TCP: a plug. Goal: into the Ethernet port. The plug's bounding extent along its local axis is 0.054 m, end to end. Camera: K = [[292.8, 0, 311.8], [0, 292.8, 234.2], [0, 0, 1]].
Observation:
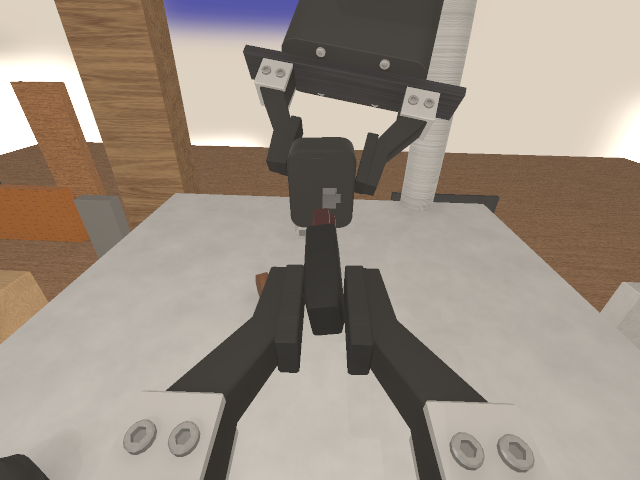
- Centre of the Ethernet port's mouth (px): [329, 198]
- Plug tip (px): [322, 219]
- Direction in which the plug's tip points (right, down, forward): [0.01, -0.58, 0.81]
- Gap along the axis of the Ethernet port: 22 mm
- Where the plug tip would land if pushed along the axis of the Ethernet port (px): [323, 195]
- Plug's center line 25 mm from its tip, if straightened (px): [321, 257]
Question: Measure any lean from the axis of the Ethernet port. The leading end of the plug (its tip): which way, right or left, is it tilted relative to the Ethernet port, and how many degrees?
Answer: Left, 2°
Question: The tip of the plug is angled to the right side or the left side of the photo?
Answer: It is angled to the left side.
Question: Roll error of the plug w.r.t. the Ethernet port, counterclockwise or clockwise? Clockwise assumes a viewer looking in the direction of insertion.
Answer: Counterclockwise
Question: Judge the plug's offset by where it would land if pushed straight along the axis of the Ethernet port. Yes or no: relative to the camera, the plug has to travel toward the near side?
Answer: No
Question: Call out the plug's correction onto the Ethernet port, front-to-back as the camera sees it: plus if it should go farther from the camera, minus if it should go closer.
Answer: +2 mm
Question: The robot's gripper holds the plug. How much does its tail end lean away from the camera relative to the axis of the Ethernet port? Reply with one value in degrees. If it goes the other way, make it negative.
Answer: -1
